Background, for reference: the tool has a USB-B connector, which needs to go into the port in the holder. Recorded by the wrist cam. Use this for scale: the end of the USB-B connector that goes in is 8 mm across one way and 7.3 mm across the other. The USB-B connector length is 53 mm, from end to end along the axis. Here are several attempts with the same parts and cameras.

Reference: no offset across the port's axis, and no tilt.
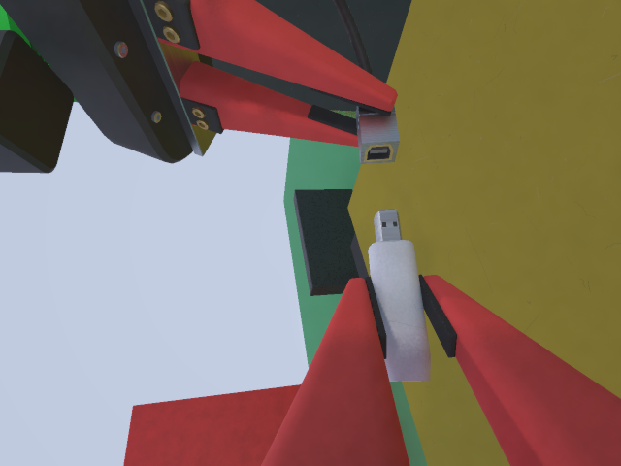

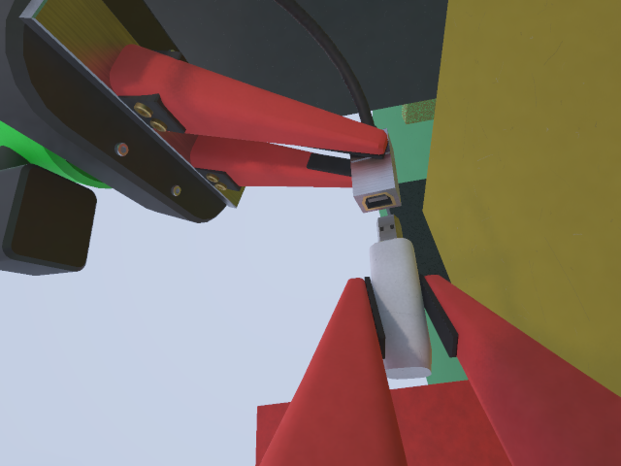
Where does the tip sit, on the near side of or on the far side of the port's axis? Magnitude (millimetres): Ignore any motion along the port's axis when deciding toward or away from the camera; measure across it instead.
12.3 mm to the far side

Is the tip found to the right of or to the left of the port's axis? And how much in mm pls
2.5 mm right

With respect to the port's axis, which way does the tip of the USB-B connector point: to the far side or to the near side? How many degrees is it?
15° to the far side

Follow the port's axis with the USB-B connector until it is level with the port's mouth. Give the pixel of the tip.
[387, 216]

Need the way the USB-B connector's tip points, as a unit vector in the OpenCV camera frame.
[0.05, -0.78, 0.62]

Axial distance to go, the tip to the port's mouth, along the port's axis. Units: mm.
2.1 mm

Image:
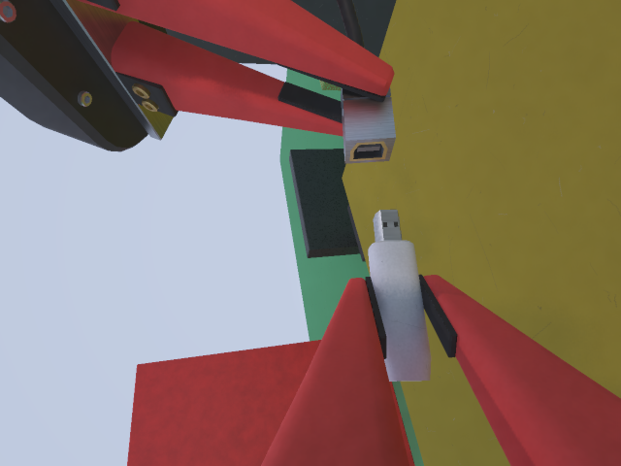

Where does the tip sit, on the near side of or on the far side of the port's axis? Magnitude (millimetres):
24.9 mm to the far side

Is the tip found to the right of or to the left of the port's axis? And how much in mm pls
3.6 mm right

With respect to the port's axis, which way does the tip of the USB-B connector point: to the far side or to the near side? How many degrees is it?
7° to the far side

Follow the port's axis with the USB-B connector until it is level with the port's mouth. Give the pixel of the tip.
[383, 185]

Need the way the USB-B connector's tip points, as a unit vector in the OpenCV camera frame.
[-0.02, -0.91, 0.41]

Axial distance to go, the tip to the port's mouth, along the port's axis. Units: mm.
10.6 mm

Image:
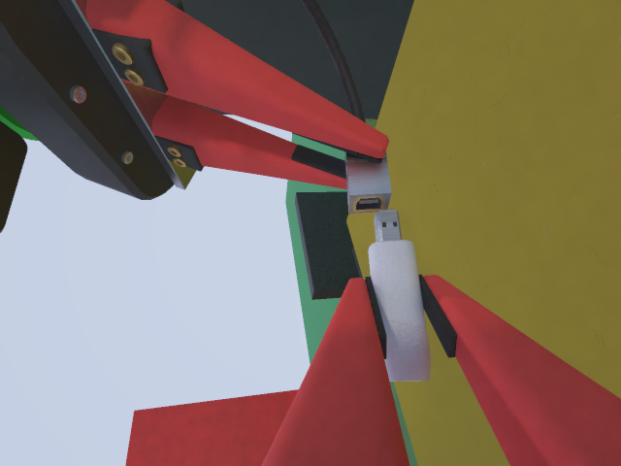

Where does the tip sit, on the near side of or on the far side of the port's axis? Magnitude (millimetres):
5.0 mm to the far side

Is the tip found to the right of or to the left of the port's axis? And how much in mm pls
5.4 mm right

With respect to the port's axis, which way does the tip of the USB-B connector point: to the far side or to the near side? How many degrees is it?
0°

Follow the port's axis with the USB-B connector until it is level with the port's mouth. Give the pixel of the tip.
[385, 208]

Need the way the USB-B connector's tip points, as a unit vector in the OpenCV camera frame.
[-0.02, -0.91, 0.41]

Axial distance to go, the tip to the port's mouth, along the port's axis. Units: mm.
2.1 mm

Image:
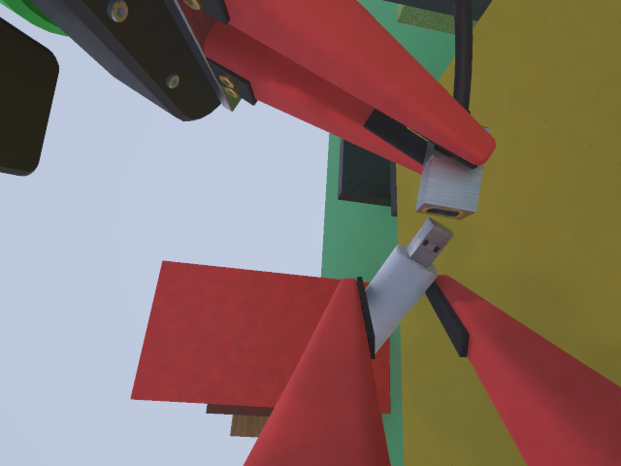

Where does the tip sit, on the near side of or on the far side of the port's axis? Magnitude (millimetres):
2.4 mm to the far side

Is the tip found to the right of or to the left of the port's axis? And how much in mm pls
0.3 mm right

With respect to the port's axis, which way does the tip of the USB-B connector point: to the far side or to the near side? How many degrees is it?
21° to the near side

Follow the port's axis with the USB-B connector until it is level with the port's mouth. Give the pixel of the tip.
[444, 214]

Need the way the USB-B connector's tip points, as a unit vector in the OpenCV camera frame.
[0.47, -0.80, -0.37]

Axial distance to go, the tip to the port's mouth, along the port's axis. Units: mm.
3.7 mm

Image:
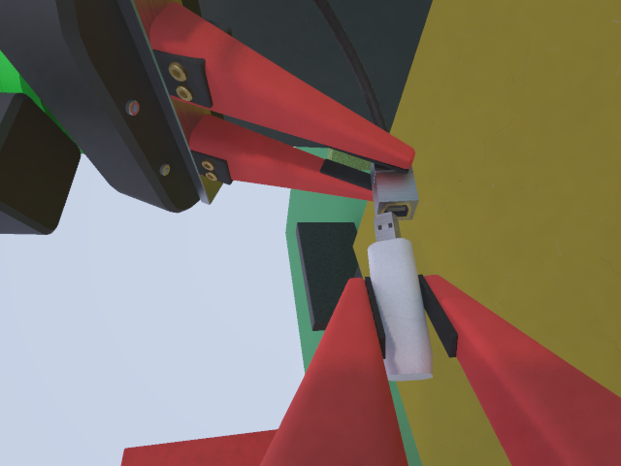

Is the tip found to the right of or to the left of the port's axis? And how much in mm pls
4.2 mm left

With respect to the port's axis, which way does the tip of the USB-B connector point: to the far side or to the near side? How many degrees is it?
4° to the far side

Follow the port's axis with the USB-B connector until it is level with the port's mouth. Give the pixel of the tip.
[384, 211]

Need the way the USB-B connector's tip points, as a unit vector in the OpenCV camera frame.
[0.00, -0.83, 0.55]

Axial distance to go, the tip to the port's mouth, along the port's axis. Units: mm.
2.8 mm

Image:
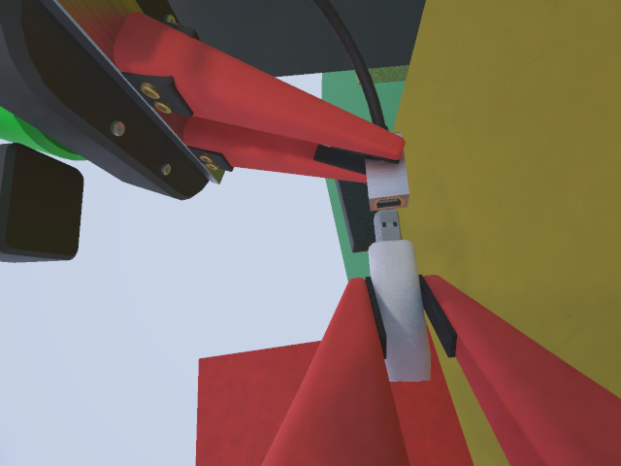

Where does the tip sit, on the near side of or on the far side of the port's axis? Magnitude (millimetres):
2.3 mm to the near side

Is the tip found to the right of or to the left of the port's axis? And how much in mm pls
1.2 mm left

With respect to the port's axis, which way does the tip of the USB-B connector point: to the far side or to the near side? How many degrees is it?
8° to the far side

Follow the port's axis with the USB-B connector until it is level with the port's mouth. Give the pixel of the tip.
[384, 201]

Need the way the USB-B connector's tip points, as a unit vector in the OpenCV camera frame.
[-0.02, -0.91, 0.41]

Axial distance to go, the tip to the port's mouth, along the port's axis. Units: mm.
4.8 mm
